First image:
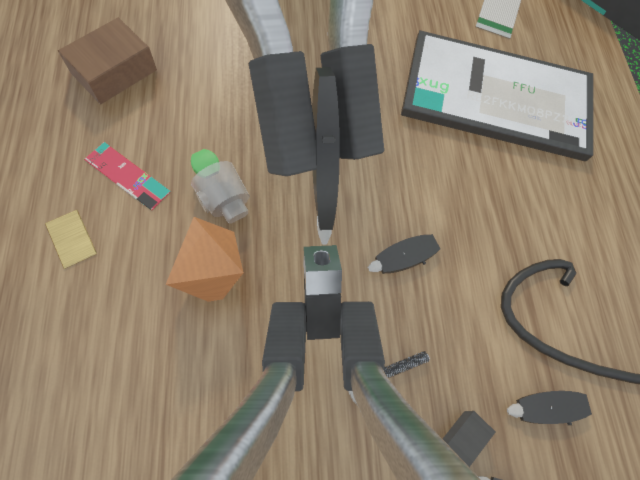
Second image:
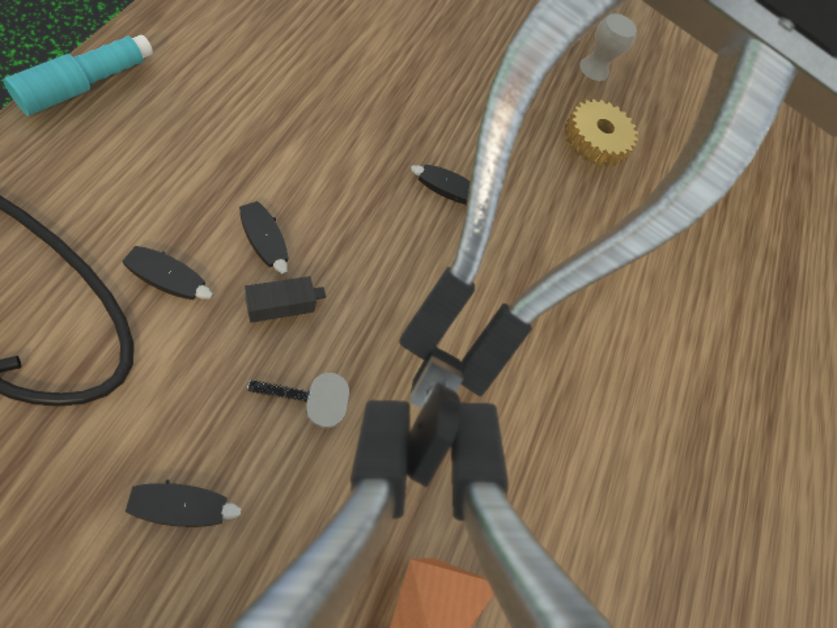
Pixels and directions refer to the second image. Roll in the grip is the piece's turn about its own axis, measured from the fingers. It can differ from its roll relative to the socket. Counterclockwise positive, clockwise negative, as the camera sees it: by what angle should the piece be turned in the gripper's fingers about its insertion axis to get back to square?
27°

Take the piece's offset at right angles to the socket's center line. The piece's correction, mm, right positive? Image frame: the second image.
0.8 mm
